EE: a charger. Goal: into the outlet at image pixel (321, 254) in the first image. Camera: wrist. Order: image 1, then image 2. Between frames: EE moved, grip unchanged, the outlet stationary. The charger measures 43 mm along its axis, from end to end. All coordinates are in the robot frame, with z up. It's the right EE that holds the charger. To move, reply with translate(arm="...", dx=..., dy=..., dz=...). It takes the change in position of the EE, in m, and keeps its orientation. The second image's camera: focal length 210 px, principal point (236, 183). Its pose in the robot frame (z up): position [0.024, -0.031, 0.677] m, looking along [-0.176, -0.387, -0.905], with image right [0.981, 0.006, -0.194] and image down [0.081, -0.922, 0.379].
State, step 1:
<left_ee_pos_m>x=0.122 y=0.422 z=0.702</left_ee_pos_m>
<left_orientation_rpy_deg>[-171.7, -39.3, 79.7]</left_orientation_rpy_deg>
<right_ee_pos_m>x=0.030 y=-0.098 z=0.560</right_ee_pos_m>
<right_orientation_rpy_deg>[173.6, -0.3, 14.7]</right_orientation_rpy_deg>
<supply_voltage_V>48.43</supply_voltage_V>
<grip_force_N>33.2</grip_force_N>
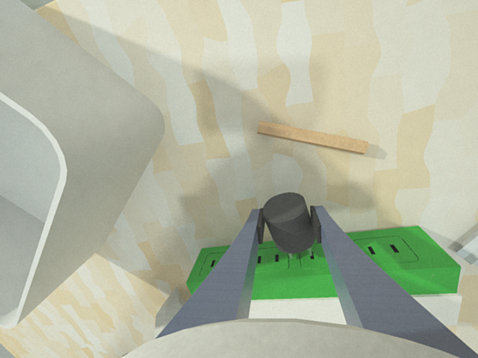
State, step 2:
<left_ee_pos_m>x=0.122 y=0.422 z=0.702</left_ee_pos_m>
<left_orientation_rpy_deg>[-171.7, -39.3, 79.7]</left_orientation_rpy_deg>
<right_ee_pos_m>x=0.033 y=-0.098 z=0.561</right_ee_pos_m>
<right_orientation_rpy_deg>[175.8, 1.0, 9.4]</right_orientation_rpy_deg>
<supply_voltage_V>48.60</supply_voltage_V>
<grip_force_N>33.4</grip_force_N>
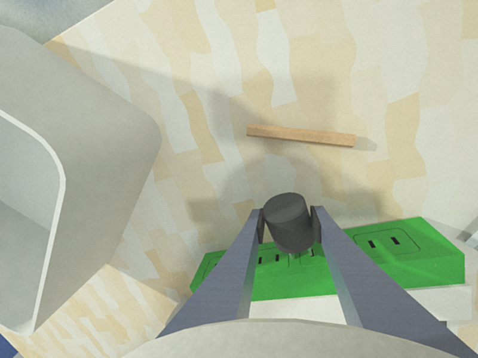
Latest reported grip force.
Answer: 33.4 N
